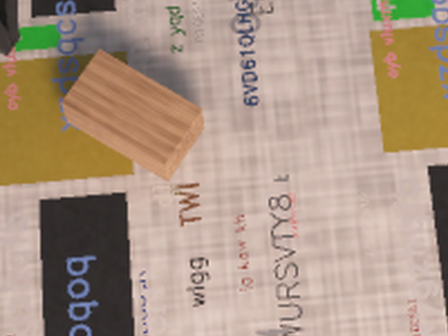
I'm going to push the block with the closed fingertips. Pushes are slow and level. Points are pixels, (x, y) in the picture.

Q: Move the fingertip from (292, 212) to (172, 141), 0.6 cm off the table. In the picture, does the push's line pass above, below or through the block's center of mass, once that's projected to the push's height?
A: Through it

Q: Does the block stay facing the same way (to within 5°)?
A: Yes.
